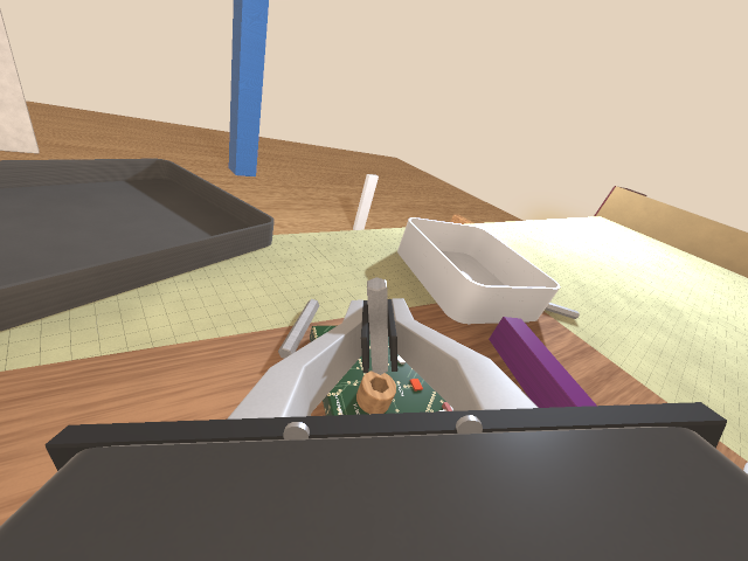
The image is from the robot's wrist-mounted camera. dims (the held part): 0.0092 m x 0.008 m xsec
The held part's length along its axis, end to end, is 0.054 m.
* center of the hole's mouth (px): [379, 384]
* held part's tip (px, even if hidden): [380, 368]
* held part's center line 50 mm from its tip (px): [377, 291]
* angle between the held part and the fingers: 72°
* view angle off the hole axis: 43°
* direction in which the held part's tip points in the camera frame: [0.04, 0.79, 0.61]
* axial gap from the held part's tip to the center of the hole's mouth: 7.6 mm
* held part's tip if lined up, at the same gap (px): [383, 374]
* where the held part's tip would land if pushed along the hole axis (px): [376, 377]
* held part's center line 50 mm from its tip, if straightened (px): [413, 287]

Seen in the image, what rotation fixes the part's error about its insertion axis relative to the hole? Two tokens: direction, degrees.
anticlockwise 17

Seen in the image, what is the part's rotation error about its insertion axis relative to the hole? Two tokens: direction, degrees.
clockwise 17

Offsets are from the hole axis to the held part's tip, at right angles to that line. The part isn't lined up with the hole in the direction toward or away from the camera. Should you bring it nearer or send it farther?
Nearer

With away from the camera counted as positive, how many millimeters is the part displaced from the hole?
2.9 mm

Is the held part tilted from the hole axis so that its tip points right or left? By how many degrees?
right, 15°

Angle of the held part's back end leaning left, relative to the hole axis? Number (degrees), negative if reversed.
+15

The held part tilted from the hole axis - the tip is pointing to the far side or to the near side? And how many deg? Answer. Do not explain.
far side, 12°

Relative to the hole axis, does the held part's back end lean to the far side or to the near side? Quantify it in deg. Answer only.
near side, 12°

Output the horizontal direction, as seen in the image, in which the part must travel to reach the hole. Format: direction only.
right
